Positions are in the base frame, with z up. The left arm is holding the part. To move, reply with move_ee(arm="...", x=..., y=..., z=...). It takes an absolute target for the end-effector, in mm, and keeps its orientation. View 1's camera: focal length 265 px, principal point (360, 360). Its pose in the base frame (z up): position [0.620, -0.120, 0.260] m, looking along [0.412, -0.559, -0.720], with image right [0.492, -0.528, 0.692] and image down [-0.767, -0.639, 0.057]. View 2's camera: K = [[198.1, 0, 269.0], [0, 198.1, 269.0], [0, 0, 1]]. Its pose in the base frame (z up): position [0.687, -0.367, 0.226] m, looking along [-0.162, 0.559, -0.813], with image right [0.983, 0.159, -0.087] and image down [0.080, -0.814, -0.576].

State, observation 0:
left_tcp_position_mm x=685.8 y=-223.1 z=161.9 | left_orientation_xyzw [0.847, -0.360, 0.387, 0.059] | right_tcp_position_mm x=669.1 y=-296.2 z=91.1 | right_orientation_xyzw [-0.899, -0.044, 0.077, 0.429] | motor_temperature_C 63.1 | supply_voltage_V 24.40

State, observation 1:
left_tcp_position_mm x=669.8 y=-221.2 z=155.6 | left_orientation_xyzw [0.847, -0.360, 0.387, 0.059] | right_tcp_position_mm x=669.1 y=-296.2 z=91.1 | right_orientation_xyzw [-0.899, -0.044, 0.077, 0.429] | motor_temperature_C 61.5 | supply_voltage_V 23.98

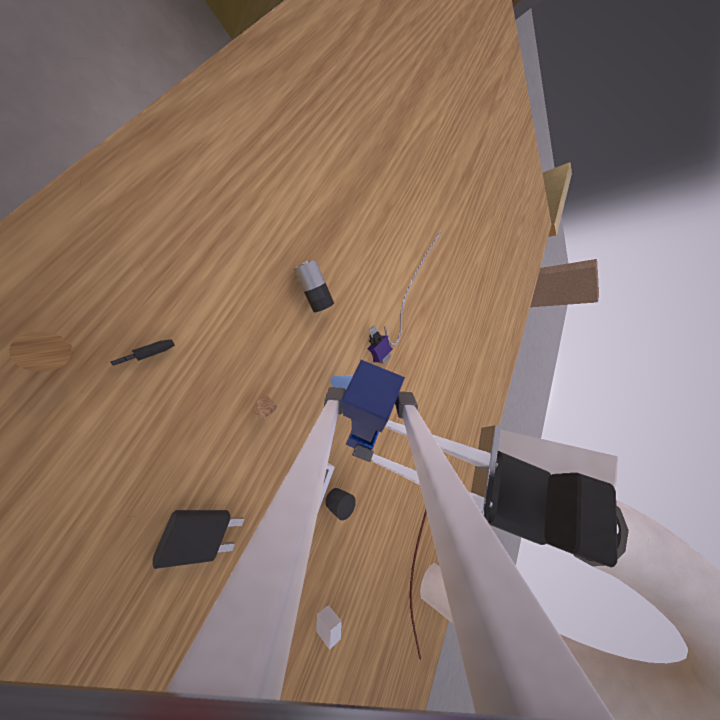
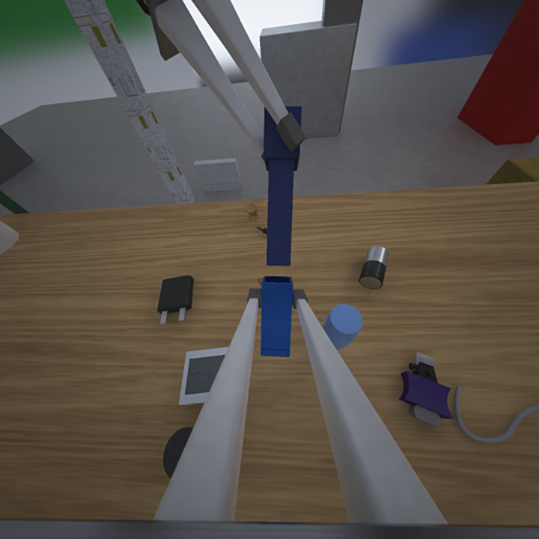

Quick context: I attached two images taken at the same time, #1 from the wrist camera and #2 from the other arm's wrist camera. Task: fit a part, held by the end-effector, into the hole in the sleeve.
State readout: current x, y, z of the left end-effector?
x=669.8 y=-221.2 z=155.6
